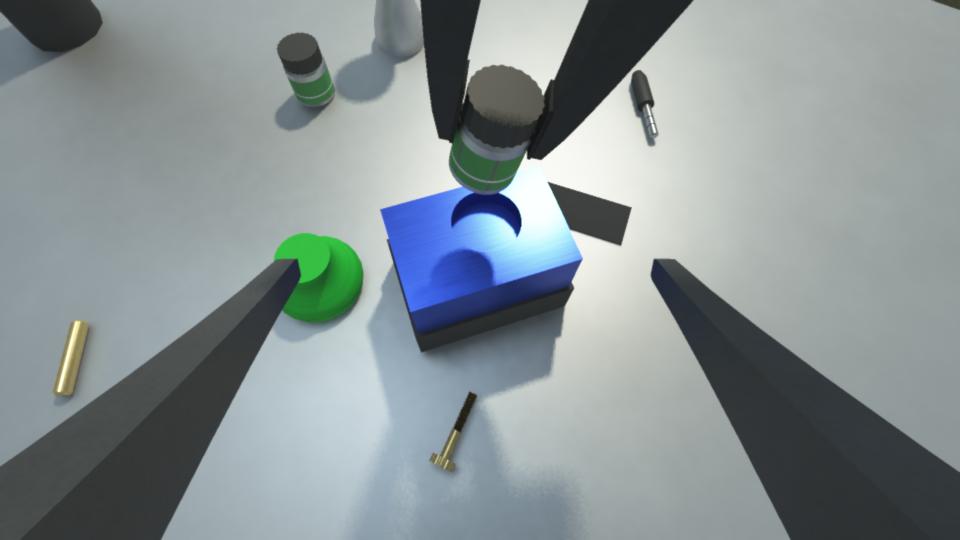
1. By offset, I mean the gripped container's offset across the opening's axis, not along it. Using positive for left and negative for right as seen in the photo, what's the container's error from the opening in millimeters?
+3.6 mm

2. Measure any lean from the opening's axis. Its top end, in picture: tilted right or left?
right
